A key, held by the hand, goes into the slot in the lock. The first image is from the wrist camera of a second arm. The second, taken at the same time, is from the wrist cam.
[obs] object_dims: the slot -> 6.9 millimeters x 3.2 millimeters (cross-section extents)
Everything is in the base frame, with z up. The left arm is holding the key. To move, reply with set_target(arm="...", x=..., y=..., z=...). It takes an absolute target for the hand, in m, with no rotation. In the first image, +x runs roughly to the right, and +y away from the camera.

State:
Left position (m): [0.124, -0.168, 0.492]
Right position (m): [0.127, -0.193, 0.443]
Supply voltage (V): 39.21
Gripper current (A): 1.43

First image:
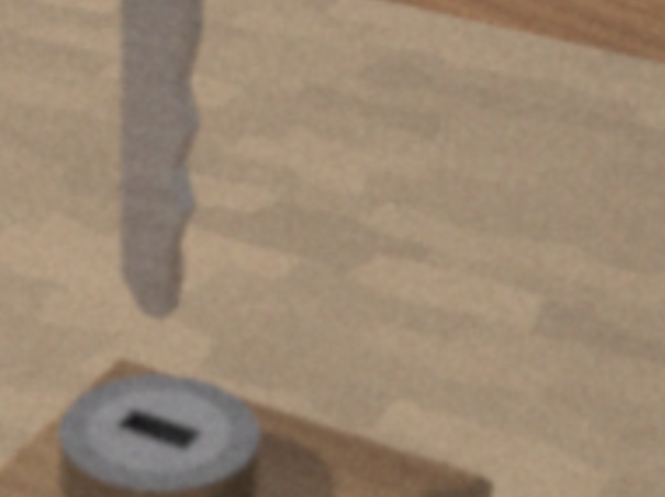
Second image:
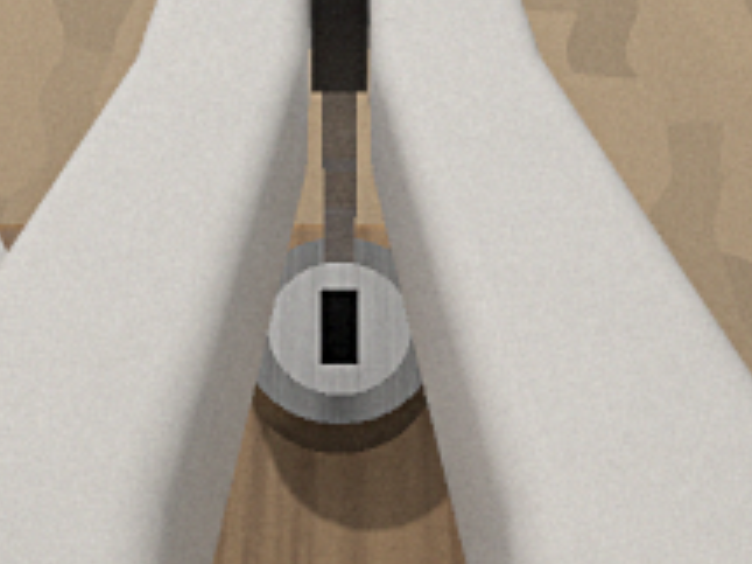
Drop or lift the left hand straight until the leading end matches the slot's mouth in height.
set_target(arm="left", x=0.124, y=-0.168, z=0.480)
